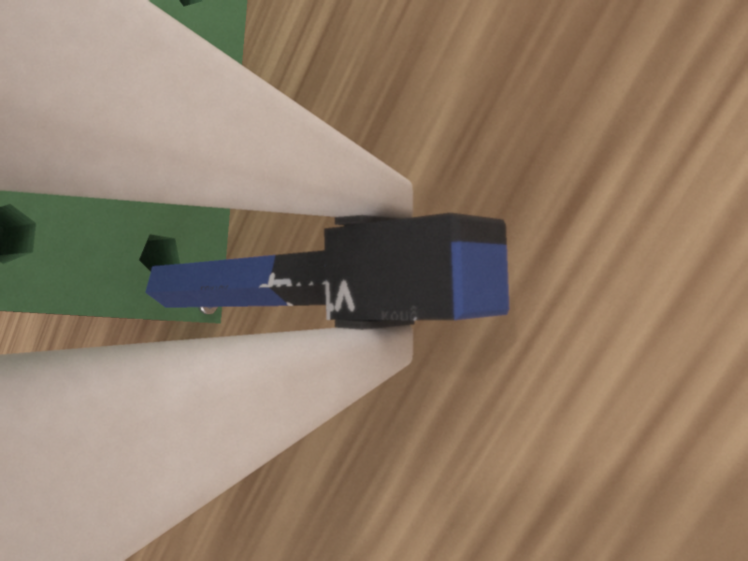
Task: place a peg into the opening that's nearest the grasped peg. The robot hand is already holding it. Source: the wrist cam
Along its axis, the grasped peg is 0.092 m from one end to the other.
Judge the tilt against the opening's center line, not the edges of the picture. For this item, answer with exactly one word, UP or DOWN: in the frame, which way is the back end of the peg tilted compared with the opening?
UP
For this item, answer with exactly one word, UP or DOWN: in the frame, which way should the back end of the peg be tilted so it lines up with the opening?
DOWN
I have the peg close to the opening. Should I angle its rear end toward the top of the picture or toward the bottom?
Bottom
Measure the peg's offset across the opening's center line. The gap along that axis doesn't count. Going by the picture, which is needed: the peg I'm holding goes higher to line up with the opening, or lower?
higher
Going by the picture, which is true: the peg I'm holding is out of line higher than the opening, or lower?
lower
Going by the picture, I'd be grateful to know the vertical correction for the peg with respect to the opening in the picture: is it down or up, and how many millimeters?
Up, 7.6 mm
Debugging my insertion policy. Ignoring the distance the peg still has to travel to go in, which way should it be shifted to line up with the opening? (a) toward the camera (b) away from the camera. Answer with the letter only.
b
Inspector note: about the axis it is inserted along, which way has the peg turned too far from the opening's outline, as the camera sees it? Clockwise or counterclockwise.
counterclockwise
